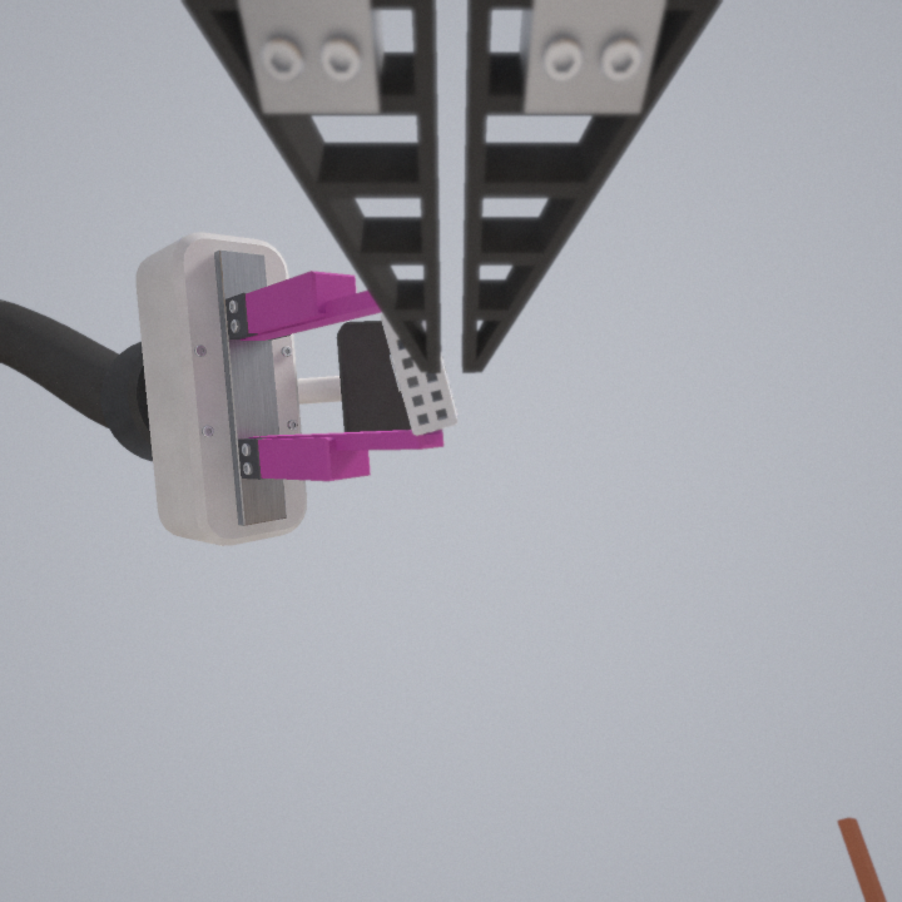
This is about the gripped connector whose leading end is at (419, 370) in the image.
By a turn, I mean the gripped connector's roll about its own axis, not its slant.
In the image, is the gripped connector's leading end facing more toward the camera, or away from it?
toward
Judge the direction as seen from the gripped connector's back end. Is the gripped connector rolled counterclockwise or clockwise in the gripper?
clockwise
